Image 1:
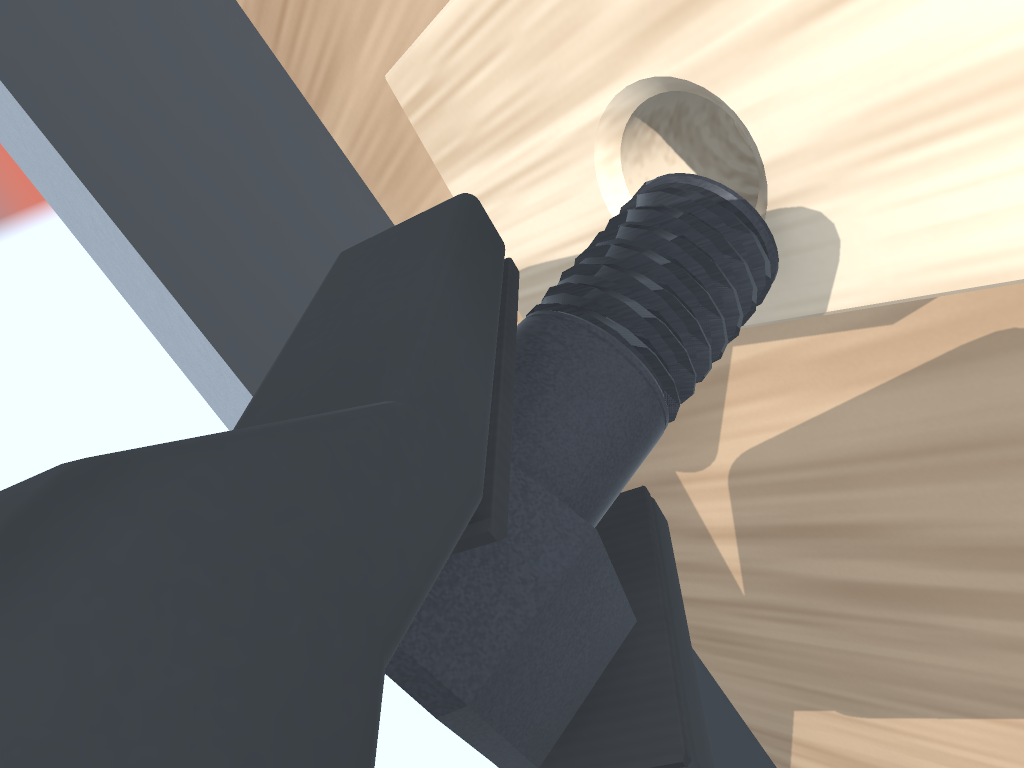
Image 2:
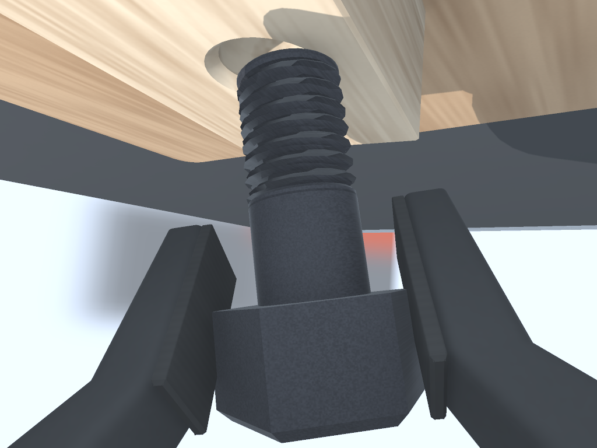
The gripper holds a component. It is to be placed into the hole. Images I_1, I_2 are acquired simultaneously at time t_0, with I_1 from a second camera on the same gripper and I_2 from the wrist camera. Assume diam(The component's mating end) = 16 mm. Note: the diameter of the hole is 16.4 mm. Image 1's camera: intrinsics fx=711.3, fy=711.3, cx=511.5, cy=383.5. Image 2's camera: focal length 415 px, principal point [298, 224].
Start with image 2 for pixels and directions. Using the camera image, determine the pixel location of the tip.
[287, 76]
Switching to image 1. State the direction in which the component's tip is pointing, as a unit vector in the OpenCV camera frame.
[0.61, -0.70, 0.36]
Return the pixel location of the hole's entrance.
[673, 181]
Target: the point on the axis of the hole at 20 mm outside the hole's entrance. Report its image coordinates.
[538, 277]
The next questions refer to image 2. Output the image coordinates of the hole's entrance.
[267, 73]
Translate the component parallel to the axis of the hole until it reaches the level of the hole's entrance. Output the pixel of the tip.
[289, 58]
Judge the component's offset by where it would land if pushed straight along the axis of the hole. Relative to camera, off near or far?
Near
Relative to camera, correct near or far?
Far
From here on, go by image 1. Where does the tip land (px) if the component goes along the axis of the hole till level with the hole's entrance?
[721, 224]
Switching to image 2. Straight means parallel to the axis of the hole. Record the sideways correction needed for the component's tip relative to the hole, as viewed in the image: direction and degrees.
Right, 11°
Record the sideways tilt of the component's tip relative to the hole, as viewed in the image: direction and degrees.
Left, 11°
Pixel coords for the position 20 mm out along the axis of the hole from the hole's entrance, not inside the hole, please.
[255, 192]
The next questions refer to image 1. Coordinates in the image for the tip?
[704, 238]
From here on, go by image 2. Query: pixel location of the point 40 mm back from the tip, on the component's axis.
[320, 350]
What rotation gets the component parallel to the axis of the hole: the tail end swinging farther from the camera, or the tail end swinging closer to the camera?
Farther
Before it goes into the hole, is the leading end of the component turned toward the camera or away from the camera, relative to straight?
away
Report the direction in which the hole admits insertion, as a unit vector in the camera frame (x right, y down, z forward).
[0.09, -0.99, 0.13]
